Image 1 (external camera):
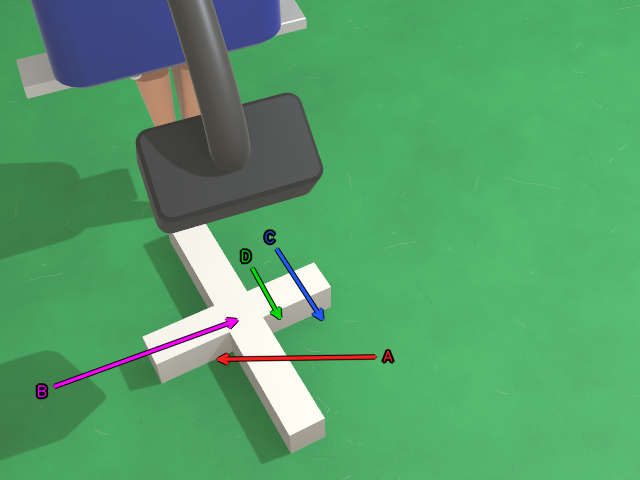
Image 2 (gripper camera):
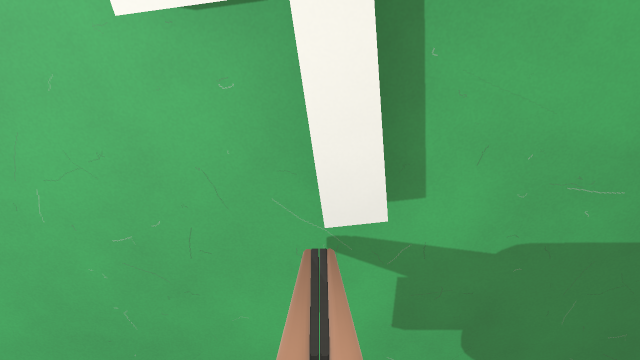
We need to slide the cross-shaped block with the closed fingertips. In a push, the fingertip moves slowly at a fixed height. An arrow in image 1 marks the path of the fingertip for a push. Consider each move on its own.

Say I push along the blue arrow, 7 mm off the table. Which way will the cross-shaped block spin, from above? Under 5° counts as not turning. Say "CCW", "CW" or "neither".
CW

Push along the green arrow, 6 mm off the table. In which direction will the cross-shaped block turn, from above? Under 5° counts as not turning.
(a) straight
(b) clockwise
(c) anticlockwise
b

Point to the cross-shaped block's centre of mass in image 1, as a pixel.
(239, 321)

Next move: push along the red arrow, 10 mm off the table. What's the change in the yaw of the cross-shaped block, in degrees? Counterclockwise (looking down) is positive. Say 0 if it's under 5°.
-27
